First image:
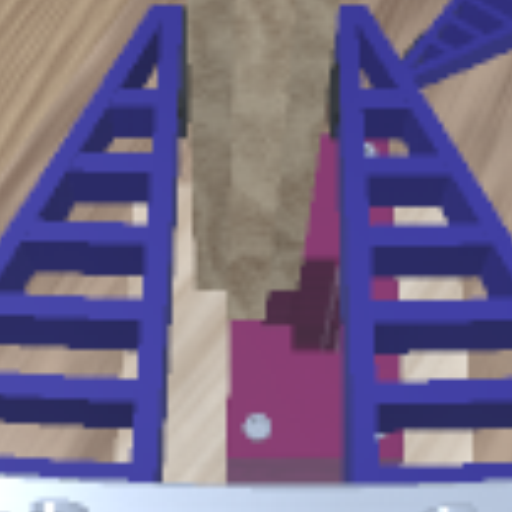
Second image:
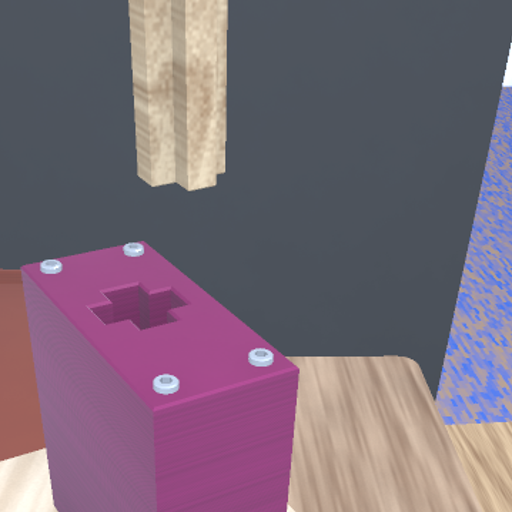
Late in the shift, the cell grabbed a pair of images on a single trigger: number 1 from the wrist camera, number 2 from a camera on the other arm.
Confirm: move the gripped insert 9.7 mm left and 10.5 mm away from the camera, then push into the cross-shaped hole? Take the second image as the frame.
Not yet. That move goes the wrong way. Shift the gripped insert 9.7 mm left and 10.5 mm toward the camera. Then slide it straight in.
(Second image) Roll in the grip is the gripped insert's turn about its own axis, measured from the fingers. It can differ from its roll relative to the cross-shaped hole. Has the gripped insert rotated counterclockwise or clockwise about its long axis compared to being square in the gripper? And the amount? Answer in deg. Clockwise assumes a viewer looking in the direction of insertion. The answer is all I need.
0 degrees
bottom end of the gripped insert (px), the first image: x=246, y=274
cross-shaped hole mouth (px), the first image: x=316, y=302
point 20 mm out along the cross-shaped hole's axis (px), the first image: x=323, y=257
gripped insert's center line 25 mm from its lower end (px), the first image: x=250, y=203
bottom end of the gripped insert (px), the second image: x=182, y=175
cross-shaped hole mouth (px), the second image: x=139, y=304
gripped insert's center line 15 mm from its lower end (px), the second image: x=180, y=98
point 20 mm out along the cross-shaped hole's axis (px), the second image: x=135, y=212
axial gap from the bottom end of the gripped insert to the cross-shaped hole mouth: 23.8 mm
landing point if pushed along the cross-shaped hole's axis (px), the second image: x=183, y=282
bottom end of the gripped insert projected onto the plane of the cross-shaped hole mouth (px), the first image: x=244, y=326
